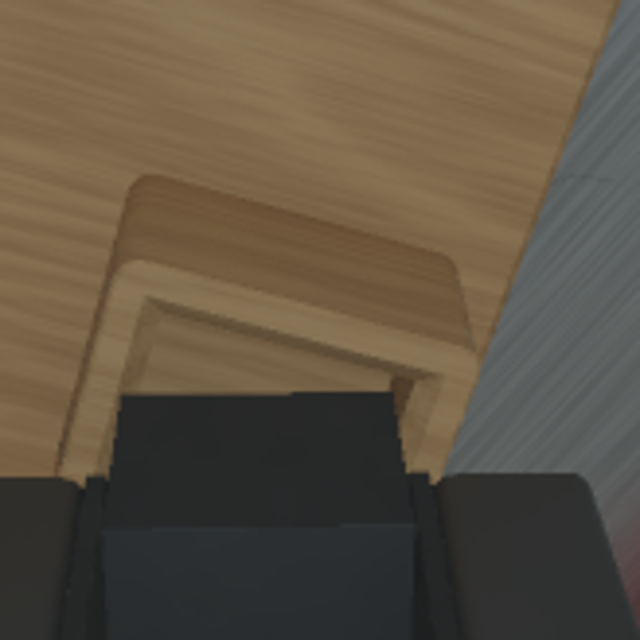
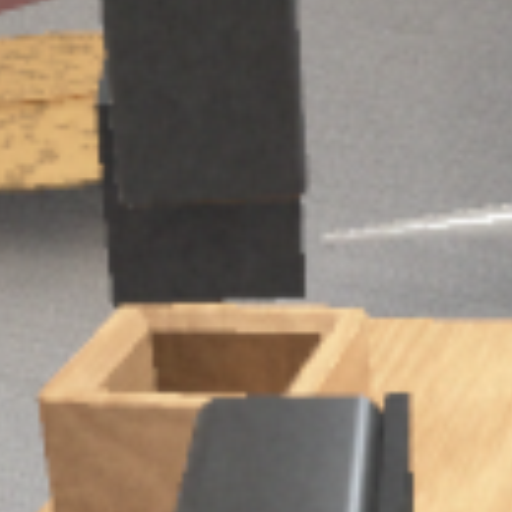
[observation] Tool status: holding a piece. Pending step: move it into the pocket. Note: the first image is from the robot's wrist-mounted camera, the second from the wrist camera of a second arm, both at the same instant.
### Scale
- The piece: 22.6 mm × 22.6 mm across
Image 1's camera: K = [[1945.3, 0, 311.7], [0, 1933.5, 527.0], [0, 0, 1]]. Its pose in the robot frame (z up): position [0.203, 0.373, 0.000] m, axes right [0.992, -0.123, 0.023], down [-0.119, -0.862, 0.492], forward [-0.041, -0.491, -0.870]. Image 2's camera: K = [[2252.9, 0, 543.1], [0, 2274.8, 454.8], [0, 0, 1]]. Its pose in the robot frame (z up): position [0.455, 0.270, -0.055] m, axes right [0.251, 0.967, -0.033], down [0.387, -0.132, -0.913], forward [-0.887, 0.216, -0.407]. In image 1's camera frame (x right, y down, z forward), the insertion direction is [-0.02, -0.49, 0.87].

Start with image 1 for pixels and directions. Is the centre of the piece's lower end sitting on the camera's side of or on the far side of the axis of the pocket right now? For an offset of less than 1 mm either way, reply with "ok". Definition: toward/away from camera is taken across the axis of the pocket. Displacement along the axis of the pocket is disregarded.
camera's side
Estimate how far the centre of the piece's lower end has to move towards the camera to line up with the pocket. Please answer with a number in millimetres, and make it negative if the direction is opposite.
-1.3
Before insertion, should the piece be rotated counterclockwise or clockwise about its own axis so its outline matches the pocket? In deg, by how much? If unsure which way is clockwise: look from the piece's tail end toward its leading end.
clockwise, 17°
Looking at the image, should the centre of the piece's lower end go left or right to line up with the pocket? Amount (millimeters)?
left, 0.4 mm
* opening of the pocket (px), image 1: (253, 469)
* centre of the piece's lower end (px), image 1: (258, 513)
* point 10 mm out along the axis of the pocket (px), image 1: (252, 523)
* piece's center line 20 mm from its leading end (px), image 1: (259, 633)
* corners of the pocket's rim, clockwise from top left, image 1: (160, 321), (417, 390), (338, 605), (95, 545)
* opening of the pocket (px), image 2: (208, 350)
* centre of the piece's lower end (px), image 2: (210, 270)
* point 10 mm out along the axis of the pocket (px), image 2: (200, 273)
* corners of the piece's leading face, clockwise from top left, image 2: (120, 244), (301, 236), (306, 298), (112, 307)
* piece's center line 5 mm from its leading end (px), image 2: (207, 230)
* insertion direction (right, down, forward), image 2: [0.03, 0.91, 0.41]
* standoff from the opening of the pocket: 10.5 mm
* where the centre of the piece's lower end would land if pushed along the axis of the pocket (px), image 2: (218, 351)
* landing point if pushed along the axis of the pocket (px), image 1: (258, 456)
